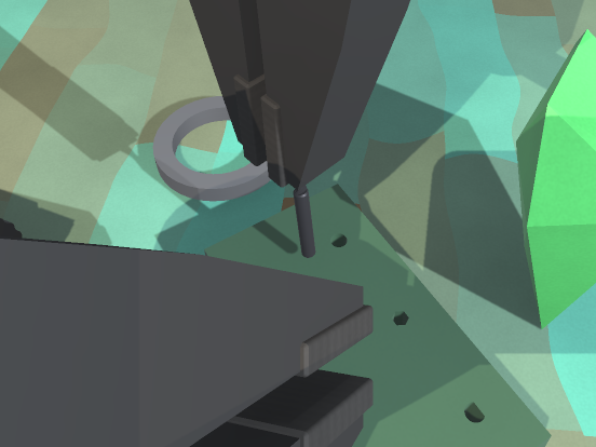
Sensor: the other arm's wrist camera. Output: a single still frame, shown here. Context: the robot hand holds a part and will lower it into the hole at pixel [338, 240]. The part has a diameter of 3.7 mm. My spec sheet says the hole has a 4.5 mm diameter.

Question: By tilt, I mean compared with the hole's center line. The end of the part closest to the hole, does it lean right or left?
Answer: It leans right.
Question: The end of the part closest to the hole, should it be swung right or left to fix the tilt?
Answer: It should be swung left.
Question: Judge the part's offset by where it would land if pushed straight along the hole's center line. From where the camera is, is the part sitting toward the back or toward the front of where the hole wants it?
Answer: front
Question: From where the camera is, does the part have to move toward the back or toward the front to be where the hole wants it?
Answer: back
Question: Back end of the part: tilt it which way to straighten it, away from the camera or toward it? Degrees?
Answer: Toward the camera, 4°
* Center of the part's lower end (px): (308, 253)
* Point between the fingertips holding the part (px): (290, 153)
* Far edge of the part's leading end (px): (308, 247)
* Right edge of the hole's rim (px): (347, 240)
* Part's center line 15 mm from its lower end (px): (303, 214)
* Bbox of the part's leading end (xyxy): [301, 247, 315, 258]
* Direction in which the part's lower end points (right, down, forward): [0.04, 0.76, 0.65]
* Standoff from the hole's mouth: 3.7 mm
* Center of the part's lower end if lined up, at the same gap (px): (338, 232)
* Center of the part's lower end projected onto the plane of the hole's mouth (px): (309, 261)
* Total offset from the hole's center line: 10.3 mm
